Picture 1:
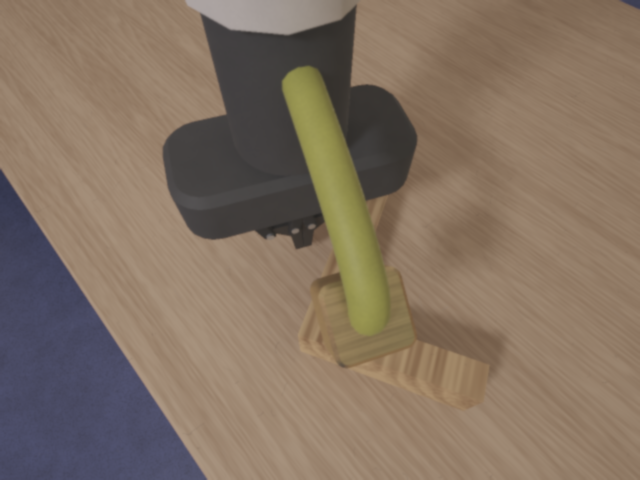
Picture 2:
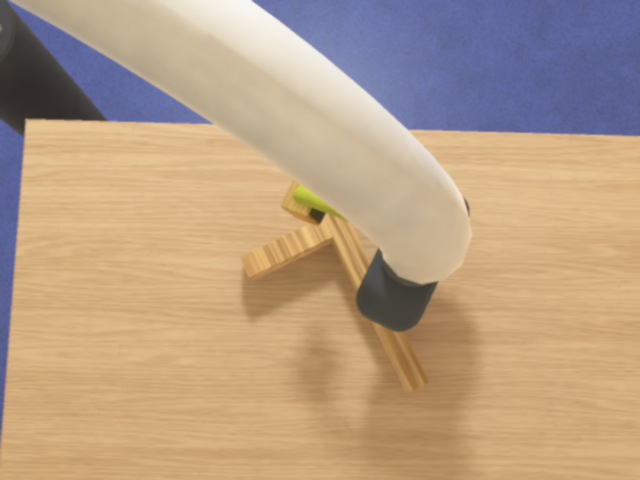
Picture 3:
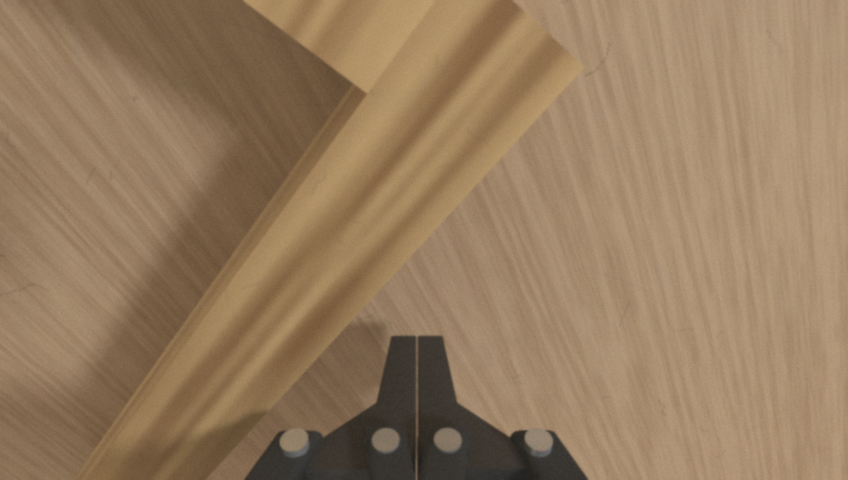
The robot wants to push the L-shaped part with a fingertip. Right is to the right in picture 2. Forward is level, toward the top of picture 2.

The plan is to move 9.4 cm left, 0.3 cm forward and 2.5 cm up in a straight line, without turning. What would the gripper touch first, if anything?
The L-shaped part
